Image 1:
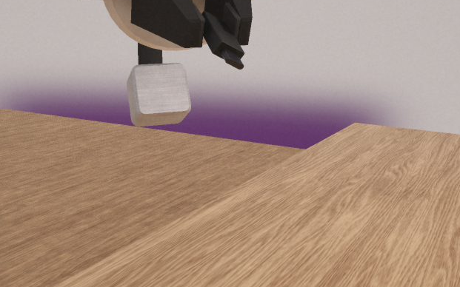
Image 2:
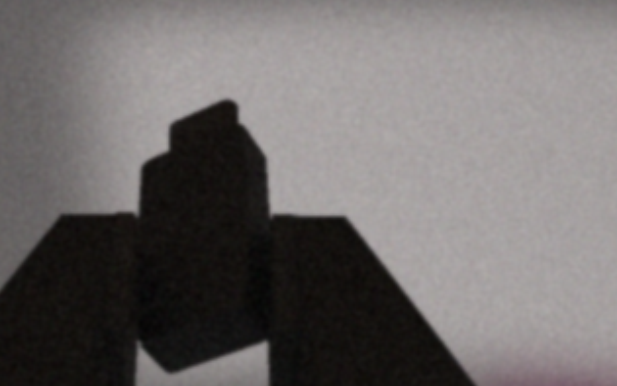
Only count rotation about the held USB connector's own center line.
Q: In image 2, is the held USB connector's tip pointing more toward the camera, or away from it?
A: Away
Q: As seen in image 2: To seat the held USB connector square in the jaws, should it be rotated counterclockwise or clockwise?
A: Clockwise
